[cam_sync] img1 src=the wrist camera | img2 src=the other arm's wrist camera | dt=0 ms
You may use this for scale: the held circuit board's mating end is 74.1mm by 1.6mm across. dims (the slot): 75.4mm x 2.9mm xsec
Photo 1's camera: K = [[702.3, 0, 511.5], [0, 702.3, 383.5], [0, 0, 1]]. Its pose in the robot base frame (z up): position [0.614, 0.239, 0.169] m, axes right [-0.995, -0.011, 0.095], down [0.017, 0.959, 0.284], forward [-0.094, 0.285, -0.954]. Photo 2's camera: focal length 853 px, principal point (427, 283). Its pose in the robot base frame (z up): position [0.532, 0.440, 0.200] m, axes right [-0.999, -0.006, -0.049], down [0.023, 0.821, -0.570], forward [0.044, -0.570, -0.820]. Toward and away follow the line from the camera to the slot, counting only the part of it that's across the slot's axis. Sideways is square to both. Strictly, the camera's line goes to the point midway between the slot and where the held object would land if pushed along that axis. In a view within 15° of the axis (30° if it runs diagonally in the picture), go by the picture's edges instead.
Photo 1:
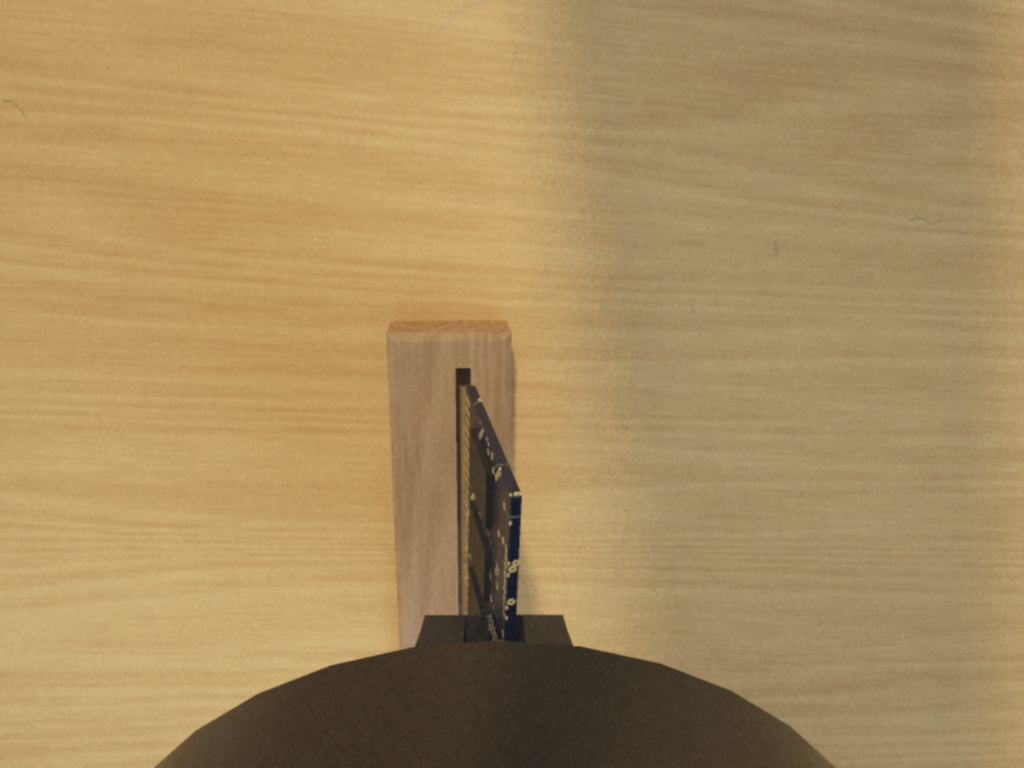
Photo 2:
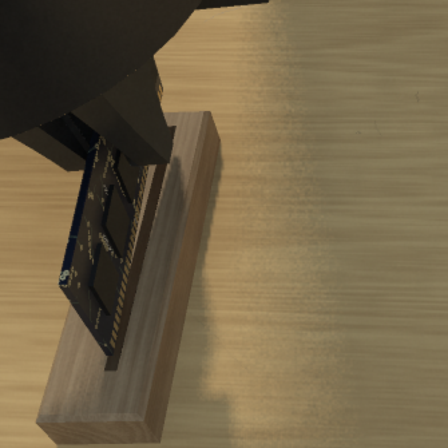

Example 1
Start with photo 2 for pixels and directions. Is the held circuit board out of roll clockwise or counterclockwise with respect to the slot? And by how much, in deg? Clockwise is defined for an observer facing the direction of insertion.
0°
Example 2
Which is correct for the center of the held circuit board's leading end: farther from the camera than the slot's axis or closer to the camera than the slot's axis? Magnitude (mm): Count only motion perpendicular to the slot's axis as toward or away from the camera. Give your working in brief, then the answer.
Photo 2: leading end at (137, 211), slot at (143, 235)
Photo 1: leading end at (468, 557), slot at (464, 544)
Let g be the gap along the axis, d the offset away from photo 2's camera, and s the offset to the right in photo 2
s ≈ 1.2 mm
In photo 2 it looks 5.8 mm out along the axis: 0.68 g + 0.73 d = 5.8
In photo 1 it looks 2.5 mm out along the axis: 0.49 g - 0.77 d - 0.42 s = 2.5
Solving: g = 7.6 mm, d = 0.9 mm
So: 0.9 mm farther
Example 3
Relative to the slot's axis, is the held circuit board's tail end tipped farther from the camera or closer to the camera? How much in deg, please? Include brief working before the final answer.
Leading end at (137, 211)
20 mm back along its center line: (116, 163)
If it were straight, that would be at (107, 153)
The difference has a component of 11.8 px closer to the camera
At about 3.17 px/mm, that's 11.8 / 3.17 = 3.7 mm
Its tail end leans asin(3.7 / 20) = 11° that way, so its leading end points farther from the camera
So: 11° closer
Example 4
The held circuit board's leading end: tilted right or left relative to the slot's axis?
left
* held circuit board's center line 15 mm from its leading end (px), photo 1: (482, 610)
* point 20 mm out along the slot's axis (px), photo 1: (468, 600)
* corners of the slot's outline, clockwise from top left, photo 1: (455, 369), (470, 369), (472, 694), (459, 695)
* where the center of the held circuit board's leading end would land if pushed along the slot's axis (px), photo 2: (147, 231)
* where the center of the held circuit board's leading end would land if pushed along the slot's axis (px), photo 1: (467, 538)
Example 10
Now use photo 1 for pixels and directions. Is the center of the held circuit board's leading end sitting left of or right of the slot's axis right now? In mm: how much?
0.6 mm right
